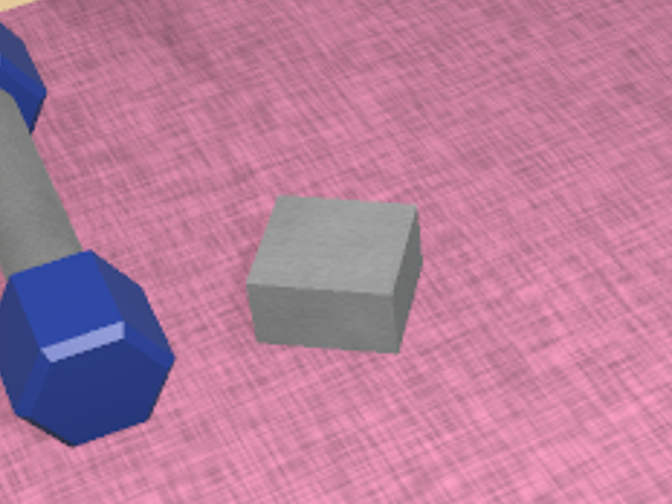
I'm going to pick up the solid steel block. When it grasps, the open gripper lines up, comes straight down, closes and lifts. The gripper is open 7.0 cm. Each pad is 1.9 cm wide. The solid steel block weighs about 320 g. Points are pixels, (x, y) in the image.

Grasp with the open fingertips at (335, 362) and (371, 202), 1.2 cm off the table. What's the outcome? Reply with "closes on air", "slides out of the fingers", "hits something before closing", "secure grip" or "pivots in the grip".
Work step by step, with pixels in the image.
Way in: clear.
The fingers overlap it by 1.3 cm from their tips.
Width at the pads: 4.0 cm
Once gripped, the pads press on it head-on.
Weight: about 320 g
Center of mass: (337, 273), 0.5 cm horizontally from the middle of where it's gripped
The pads can hold that.
Answer: secure grip
